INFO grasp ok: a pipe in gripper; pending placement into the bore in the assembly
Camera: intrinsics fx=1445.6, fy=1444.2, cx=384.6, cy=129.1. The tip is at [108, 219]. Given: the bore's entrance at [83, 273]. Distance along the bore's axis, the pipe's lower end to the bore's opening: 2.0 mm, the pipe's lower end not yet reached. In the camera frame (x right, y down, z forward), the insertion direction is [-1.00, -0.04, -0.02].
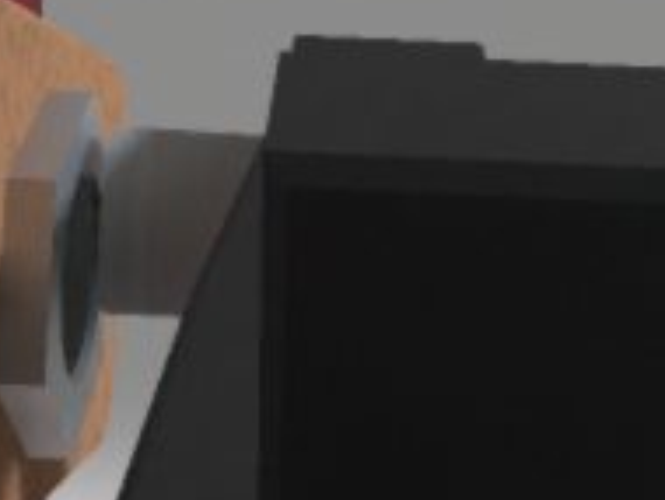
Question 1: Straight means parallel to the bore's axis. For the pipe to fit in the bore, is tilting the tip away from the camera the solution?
Yes
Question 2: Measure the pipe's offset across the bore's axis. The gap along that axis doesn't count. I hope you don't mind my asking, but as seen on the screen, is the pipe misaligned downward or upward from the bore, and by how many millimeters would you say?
Upward, 5.9 mm
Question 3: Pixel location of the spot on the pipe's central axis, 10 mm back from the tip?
[203, 224]
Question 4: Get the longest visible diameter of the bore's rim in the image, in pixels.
202 px
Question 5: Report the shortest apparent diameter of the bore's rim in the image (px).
37 px
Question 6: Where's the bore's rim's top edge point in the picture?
[89, 173]
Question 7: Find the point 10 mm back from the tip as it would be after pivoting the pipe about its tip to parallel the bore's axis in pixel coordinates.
[202, 223]
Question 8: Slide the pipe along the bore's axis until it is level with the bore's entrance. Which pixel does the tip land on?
[90, 218]
